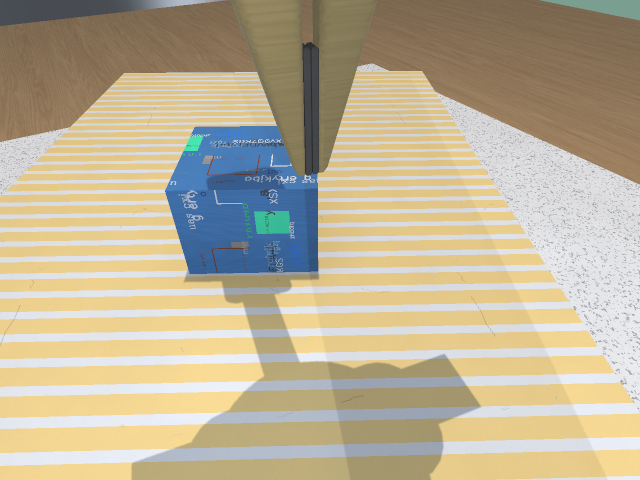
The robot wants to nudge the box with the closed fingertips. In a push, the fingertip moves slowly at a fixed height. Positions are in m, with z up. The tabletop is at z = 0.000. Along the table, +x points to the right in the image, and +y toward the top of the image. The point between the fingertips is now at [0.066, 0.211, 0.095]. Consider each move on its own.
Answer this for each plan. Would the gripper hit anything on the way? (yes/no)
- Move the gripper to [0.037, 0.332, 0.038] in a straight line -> yes
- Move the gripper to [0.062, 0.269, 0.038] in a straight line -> yes
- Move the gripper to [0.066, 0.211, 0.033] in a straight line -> no
